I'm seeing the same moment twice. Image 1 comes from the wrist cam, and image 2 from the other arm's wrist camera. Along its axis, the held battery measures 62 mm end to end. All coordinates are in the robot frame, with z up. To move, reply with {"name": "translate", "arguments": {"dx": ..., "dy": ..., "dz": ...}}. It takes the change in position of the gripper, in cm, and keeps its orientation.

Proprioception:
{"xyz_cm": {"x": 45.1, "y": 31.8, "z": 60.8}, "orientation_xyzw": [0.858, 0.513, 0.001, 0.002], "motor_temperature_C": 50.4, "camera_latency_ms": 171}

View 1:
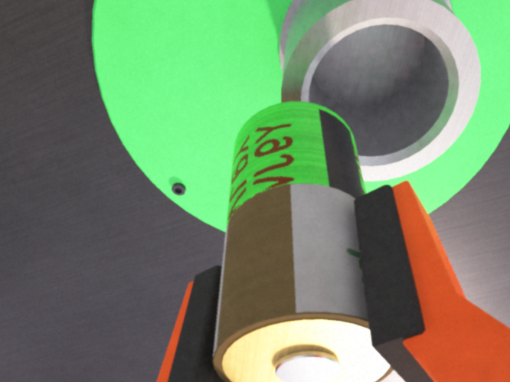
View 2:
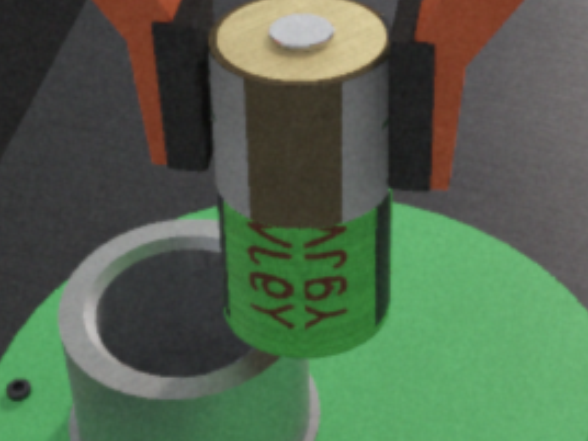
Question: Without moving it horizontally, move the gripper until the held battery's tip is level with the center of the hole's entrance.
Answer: {"name": "translate", "arguments": {"dx": 0.0, "dy": 0.0, "dz": -0.4}}
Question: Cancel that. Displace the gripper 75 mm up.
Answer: {"name": "translate", "arguments": {"dx": 0.0, "dy": 0.0, "dz": 7.5}}
